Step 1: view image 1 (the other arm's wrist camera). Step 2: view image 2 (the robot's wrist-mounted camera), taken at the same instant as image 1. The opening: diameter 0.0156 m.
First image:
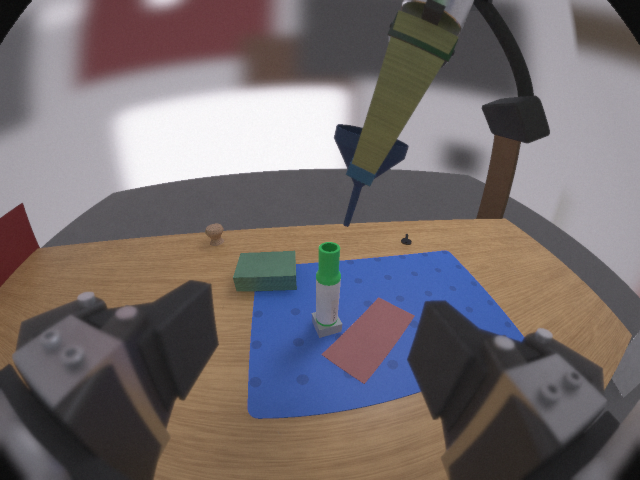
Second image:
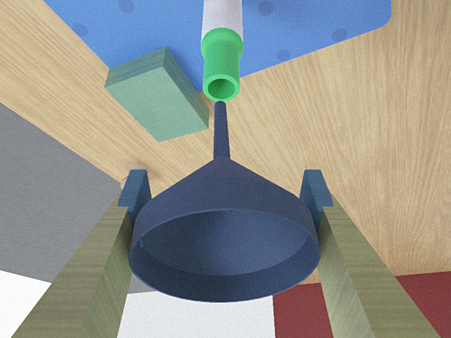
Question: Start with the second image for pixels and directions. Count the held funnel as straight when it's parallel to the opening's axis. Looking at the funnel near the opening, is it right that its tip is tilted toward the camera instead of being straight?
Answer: No
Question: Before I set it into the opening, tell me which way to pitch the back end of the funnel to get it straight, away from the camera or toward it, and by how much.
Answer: Away from the camera by 12°
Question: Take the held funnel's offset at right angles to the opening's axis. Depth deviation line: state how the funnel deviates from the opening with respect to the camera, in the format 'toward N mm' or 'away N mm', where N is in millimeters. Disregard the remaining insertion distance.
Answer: toward 15 mm
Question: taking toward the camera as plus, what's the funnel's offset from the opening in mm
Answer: +15 mm
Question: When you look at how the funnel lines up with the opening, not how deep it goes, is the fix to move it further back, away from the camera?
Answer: Yes
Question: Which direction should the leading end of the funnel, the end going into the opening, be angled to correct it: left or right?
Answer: right
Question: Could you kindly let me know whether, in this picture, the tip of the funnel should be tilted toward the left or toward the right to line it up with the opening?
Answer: The tip should be tilted toward the right.
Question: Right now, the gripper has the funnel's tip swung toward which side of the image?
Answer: Left
